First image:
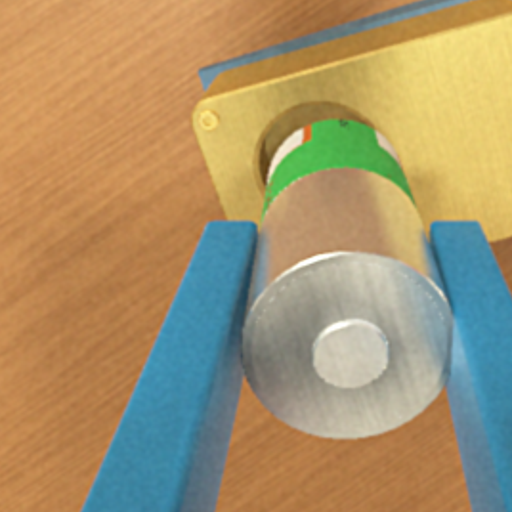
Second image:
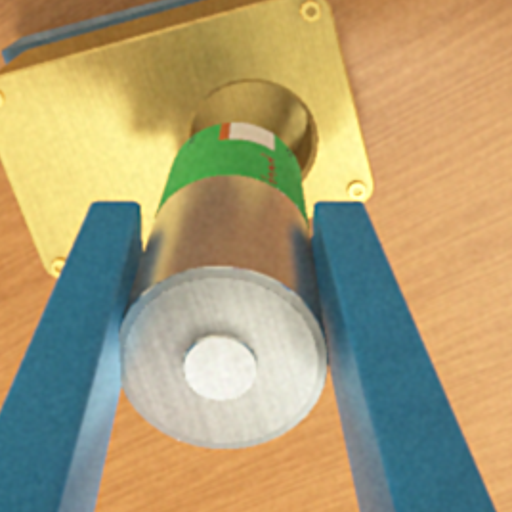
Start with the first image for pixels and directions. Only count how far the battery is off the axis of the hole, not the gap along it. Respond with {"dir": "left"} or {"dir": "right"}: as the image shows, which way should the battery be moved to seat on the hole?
{"dir": "left"}
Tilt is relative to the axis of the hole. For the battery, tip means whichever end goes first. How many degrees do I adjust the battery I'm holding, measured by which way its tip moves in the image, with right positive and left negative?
2°
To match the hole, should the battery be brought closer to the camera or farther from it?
Farther
